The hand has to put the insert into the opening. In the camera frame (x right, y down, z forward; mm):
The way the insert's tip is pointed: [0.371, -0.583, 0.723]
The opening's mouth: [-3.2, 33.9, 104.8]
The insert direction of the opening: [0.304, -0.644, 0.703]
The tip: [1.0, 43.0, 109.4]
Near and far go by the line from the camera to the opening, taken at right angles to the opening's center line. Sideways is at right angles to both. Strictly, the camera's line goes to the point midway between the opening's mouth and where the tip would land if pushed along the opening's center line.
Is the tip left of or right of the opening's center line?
right
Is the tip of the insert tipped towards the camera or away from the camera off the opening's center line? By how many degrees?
away, 3°
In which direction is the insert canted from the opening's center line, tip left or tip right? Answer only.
right
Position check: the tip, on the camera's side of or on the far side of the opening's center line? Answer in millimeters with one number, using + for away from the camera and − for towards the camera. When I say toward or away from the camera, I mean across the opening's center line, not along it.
8.8
